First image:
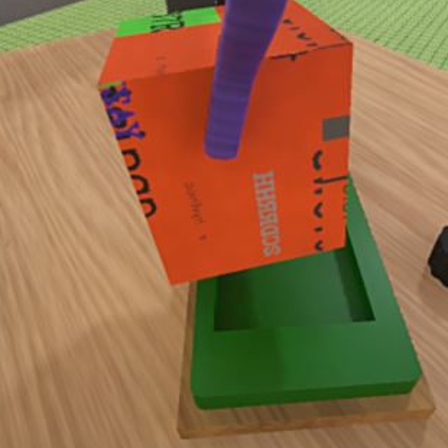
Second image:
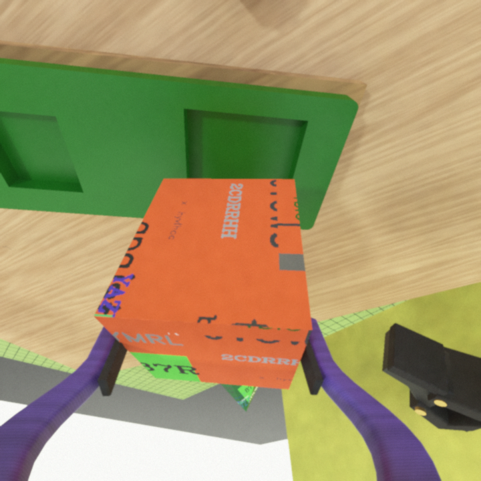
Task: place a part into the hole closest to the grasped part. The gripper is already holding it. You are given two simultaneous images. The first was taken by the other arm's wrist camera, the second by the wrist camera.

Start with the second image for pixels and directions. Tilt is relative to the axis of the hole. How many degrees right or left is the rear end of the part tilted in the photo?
5.3° left.
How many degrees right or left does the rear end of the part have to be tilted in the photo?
5.3° right.
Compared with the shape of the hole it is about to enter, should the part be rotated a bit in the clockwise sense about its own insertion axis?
Yes
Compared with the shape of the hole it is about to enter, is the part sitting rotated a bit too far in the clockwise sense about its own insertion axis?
No
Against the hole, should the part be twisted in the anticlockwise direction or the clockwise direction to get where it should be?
clockwise
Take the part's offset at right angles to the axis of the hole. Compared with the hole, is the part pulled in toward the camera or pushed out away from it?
Pushed out
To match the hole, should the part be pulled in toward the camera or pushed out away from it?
Pulled in
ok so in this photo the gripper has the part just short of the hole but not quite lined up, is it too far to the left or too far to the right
too far to the left
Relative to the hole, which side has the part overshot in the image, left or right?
Left
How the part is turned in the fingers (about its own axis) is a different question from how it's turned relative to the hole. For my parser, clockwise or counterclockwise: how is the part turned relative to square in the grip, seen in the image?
counterclockwise
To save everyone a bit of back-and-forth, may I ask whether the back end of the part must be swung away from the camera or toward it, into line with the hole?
Toward
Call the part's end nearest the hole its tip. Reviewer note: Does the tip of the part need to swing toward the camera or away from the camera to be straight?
The tip needs to swing 4.6° away from the camera.
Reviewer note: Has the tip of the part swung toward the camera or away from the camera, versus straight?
The tip has swung 4.6° toward the camera.
